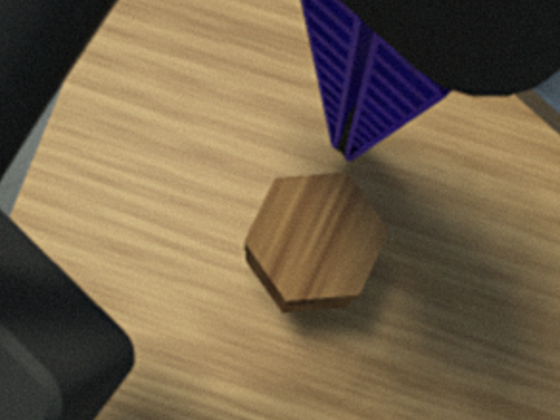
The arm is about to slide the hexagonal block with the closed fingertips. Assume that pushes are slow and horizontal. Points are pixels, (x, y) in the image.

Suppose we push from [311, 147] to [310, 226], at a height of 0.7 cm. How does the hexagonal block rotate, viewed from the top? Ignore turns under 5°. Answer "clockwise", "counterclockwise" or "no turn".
no turn
